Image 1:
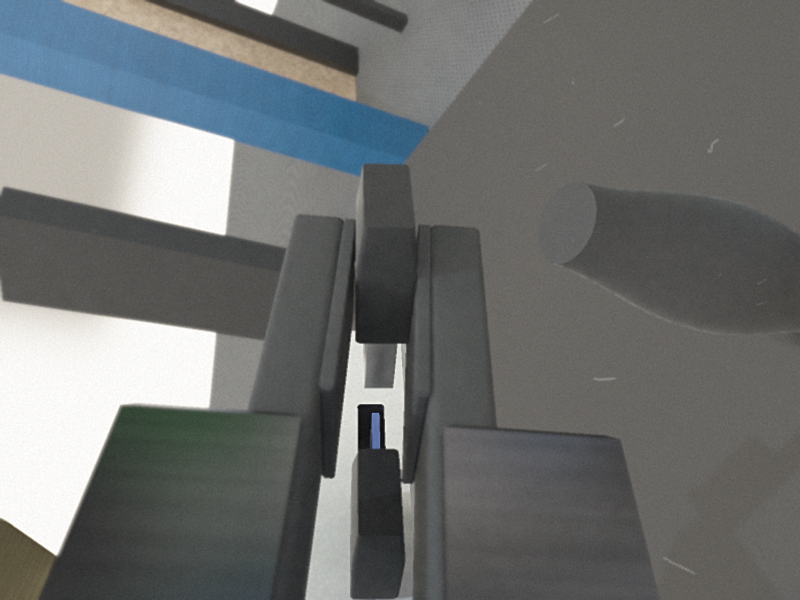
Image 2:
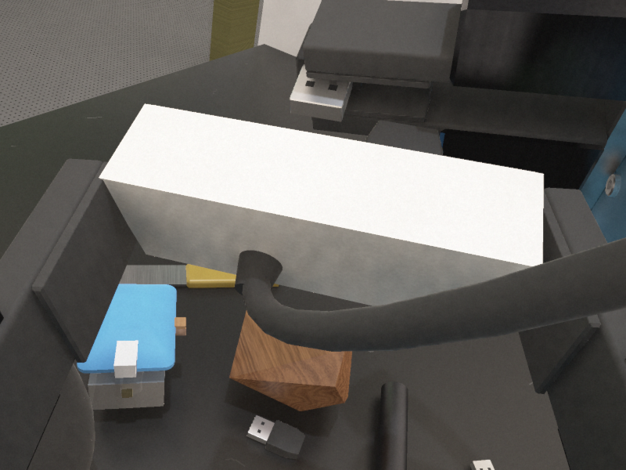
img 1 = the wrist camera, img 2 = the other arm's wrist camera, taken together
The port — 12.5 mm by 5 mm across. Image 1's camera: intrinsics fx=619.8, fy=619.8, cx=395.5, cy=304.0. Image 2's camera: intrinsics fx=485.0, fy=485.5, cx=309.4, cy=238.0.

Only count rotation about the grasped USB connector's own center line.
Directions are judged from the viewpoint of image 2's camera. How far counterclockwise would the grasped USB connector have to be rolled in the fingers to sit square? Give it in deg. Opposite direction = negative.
4.7
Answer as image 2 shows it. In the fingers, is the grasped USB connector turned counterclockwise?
No
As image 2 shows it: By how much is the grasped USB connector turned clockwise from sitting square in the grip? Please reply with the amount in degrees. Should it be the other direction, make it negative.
4.7
